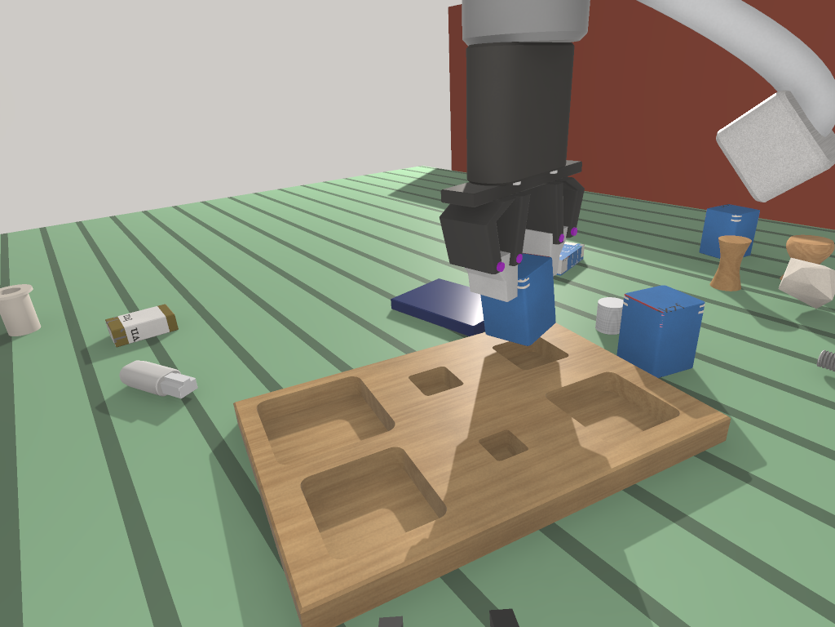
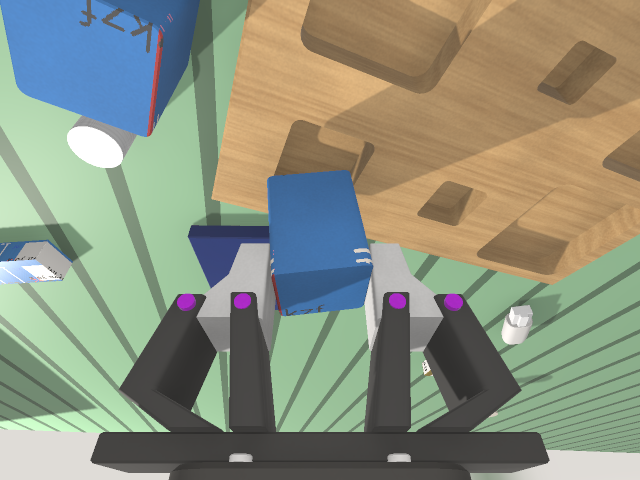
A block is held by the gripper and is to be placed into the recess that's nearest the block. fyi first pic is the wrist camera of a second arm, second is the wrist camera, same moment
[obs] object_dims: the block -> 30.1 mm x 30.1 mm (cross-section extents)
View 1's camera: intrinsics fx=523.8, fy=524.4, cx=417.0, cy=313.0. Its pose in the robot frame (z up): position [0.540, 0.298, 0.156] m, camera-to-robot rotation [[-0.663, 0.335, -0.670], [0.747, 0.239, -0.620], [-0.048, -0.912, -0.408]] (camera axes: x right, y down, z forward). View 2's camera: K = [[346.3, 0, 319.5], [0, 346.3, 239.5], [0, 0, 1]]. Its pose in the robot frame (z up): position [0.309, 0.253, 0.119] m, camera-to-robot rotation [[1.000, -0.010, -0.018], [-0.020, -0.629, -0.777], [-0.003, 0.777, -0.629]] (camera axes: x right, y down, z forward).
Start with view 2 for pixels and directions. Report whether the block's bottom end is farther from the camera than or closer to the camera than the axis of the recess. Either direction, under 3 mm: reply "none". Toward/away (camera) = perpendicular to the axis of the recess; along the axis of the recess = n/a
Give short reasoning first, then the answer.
View 2: leading end at [309, 200], recess at [321, 165]
View 1: leading end at [520, 328], recess at [529, 351]
Let g be the gap along the axis, d the offset away from view 2's camera, and s the offset to the right in view 2
s ≈ -4.4 mm
In view 2 it looks 13.4 mm out along the axis: 0.63 g + 0.78 d + 0.02 s = 13.4
In view 1 it looks -5.7 mm across the axis (right is positive): -0.85 d - 0.53 s = -5.7
Solving: g = 9.7 mm, d = 9.4 mm
Answer: Farther
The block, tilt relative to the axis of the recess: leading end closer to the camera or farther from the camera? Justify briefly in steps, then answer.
If it were straight, the block would be seen about 45° from end-on
It's seen about 48° from end-on
Its rear end leans 48 - 45 = 3° farther from the camera, so its leading end points closer to the camera
Answer: Closer
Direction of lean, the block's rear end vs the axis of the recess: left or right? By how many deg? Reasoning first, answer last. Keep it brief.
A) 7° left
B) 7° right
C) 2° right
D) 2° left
Leading end at [309, 200]
30 mm back along its center line: [318, 266]
If it were straight, that would be at [307, 264]
The difference has a component of 11.2 px right
At about 2.98 px/mm, that's 11.2 / 2.98 = 3.8 mm
Its rear end leans asin(3.8 / 30) = 7° that way, so its leading end points left
Answer: B
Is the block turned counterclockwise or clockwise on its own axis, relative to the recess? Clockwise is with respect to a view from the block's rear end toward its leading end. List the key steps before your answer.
Across its leading end, its midline runs from [271, 204] to [346, 197]
Matched to the recess, that would run from [273, 194] to [343, 206]
So it's rolled about 21° counterclockwise
Answer: Counterclockwise
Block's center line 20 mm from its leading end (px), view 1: [517, 297]
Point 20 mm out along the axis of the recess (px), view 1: [531, 318]
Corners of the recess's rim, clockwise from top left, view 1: [490, 346], [534, 333], [571, 355], [524, 371]
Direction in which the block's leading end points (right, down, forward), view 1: [0.17, 0.88, 0.45]
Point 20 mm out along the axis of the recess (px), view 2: [321, 202]
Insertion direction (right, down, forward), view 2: [0.00, -0.78, 0.63]
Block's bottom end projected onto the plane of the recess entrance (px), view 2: [310, 183]
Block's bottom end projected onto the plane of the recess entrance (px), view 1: [520, 343]
